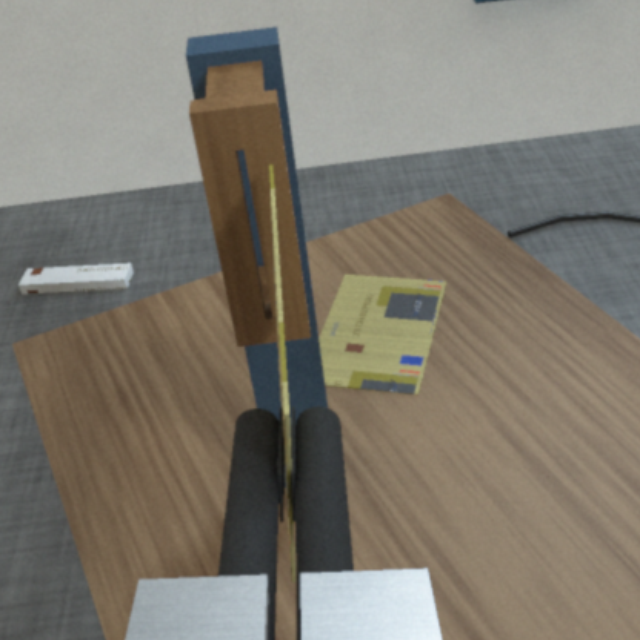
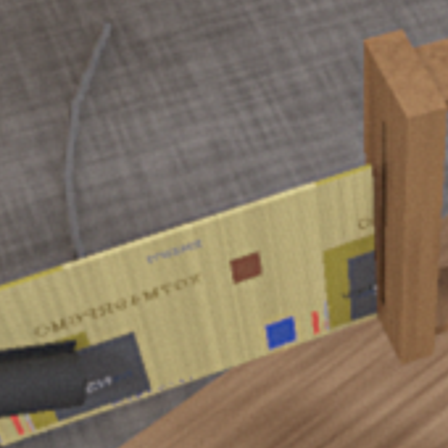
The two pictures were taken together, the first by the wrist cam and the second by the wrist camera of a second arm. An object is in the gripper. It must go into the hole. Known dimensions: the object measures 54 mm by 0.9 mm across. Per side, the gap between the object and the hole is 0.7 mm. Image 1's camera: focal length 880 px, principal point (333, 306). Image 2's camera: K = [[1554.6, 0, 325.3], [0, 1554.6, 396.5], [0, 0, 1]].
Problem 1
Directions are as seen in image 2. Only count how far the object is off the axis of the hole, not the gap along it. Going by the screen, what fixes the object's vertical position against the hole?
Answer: Bring it higher
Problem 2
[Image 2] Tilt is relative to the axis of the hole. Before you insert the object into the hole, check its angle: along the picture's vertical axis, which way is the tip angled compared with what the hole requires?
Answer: Up
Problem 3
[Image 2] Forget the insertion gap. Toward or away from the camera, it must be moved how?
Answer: Away from the camera
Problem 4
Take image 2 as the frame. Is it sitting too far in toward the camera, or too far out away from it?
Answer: Too far in toward the camera
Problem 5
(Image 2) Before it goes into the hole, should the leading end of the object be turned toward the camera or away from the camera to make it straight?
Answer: away
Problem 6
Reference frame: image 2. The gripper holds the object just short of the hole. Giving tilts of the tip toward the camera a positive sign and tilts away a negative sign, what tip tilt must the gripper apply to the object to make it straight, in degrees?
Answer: -3°
